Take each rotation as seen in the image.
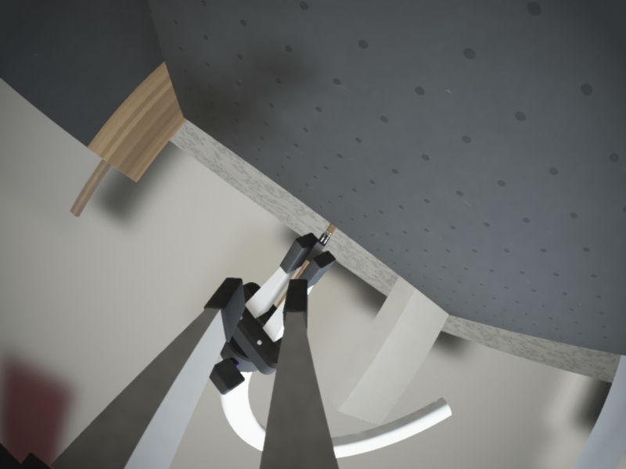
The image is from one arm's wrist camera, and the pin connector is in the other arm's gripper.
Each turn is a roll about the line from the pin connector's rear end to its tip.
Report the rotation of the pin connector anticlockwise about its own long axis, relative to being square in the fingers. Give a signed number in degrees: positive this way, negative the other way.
22
